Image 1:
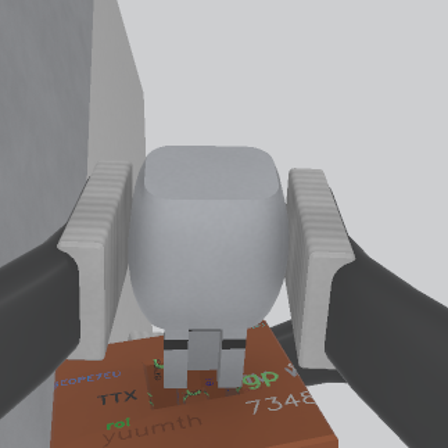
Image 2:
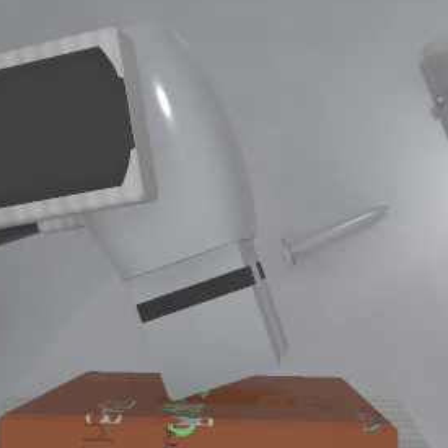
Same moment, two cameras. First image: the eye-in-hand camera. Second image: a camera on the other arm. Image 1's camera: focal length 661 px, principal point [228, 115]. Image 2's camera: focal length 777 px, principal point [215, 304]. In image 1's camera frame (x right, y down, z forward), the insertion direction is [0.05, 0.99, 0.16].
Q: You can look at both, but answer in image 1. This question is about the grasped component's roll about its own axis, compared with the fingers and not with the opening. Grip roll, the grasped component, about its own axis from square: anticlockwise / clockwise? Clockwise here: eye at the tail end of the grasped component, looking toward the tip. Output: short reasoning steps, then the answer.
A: Across its tip, its midline runs from [166, 358] to [236, 357]
Square in the fingers, that would run from [166, 356] to [236, 359]
So it's rolled about 4° anticlockwise
=> anticlockwise

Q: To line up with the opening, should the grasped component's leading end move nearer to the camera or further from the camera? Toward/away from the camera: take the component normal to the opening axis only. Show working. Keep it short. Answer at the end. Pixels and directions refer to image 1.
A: Image 1: tip at [201, 358], opening at [191, 376]
Image 2: tip at [233, 374], opening at [228, 395]
Let g be the gap along the axis, d the offset away from image 1's camera, and s the offset to the right in image 1
s ≈ 2.2 mm
In image 1 it looks 3.0 mm out along the axis: 0.86 g + 0.51 d = 3.0
In image 2 it looks 0.6 mm across the axis (right is positive): 0.99 d - 0.16 s = 0.6
Solving: g = 2.9 mm, d = 1.0 mm
=> nearer

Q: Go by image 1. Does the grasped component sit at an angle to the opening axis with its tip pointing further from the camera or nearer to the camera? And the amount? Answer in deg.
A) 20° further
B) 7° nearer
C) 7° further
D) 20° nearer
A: A

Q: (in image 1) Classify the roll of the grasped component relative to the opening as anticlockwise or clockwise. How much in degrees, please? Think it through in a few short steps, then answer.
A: Across its tip, its midline runs from [166, 358] to [236, 357]
Matched to the opening, that would run from [166, 363] to [235, 353]
So it's rolled about 9° clockwise
=> clockwise, 9°

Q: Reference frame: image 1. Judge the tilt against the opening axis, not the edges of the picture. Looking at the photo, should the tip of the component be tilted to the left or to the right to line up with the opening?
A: To the right.

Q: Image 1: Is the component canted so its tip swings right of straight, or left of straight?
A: Left

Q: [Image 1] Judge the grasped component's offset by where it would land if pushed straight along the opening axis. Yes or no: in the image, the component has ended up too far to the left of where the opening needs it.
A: No
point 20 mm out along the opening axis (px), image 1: [184, 275]
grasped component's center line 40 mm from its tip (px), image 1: [210, 181]
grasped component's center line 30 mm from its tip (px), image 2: [155, 150]
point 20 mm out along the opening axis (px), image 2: [231, 241]
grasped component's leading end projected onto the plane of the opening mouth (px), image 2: [232, 397]
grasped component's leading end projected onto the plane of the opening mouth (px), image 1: [202, 372]

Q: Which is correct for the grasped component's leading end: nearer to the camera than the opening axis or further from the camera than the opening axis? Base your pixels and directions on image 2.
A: nearer

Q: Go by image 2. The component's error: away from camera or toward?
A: Toward the camera.
